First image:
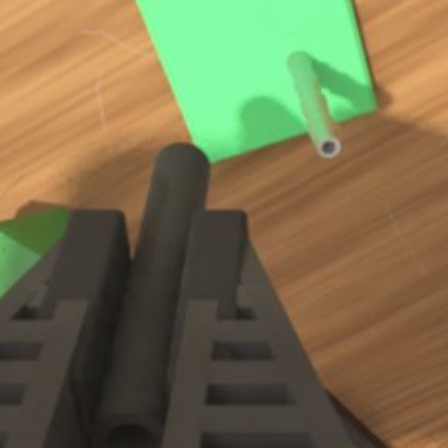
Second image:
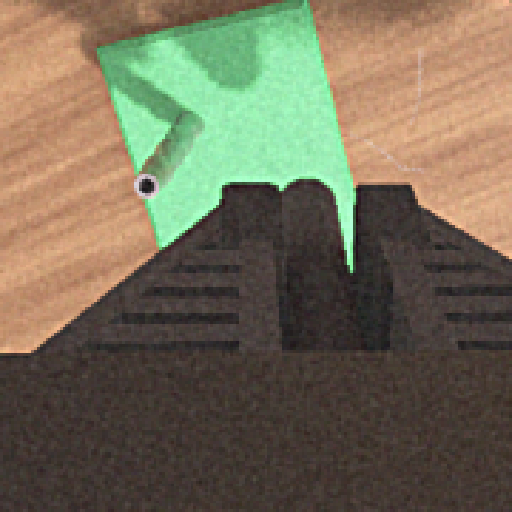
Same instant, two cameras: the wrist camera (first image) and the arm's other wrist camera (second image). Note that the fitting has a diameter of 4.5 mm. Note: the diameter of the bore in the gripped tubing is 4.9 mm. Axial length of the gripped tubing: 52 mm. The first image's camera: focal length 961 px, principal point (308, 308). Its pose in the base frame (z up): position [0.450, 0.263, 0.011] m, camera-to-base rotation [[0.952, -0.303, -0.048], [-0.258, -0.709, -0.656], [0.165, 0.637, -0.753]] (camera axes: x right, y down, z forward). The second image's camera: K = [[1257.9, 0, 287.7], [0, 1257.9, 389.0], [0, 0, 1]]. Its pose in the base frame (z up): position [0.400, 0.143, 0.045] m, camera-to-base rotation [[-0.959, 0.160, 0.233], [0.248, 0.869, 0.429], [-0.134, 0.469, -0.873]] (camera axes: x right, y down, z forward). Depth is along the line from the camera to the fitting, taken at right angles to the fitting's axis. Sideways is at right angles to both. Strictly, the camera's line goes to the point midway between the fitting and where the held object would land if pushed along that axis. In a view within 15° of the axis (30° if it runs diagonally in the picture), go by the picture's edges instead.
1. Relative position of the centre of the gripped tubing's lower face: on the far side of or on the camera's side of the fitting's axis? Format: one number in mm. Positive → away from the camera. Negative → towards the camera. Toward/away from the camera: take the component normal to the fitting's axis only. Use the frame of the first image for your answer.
-4.2
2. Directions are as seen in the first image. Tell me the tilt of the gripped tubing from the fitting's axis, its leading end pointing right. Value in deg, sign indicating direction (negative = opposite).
9.4
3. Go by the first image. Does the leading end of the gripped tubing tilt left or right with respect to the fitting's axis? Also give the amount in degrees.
Right, 9.4 degrees
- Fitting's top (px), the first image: (328, 147)
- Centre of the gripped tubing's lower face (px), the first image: (183, 165)
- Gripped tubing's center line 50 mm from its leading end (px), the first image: (134, 425)
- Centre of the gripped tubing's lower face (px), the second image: (306, 206)
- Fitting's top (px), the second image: (146, 186)
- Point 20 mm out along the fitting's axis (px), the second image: (107, 241)
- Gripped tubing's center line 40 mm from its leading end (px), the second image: (323, 343)
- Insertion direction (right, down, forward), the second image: [0.13, -0.47, 0.87]
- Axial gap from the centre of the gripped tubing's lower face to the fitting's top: 2.5 mm
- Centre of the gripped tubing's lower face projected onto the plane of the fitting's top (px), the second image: (308, 199)
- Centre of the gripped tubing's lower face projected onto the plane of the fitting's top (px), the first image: (182, 156)
